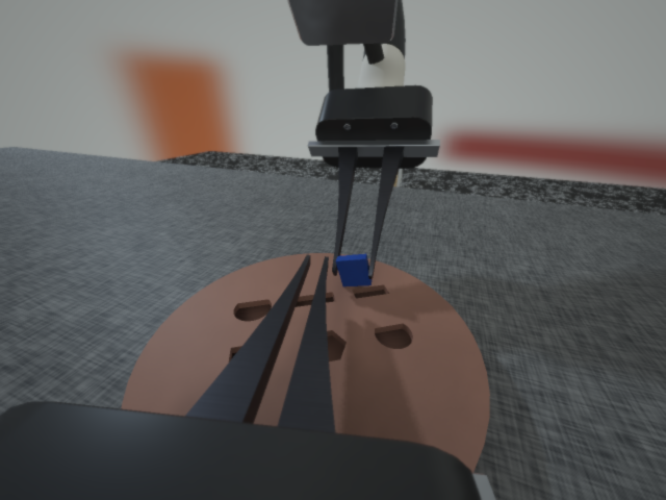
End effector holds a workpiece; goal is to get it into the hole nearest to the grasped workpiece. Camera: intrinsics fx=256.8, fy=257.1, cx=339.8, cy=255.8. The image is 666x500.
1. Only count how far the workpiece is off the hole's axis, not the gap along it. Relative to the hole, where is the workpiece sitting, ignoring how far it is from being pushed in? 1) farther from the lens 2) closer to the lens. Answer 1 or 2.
1
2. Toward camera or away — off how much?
4 mm away from the camera.
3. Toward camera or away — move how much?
4 mm toward the camera.
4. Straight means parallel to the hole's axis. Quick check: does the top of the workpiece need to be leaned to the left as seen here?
No.
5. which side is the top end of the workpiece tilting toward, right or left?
left
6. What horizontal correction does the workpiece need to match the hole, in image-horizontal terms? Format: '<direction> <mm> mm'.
right 9 mm
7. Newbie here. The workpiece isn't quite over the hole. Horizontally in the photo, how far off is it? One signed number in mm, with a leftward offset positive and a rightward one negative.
+9 mm
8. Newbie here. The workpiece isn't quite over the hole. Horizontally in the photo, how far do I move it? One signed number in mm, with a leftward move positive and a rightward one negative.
-9 mm
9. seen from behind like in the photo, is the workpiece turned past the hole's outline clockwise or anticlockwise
clockwise
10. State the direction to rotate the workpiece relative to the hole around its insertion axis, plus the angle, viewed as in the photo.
counterclockwise, 26°
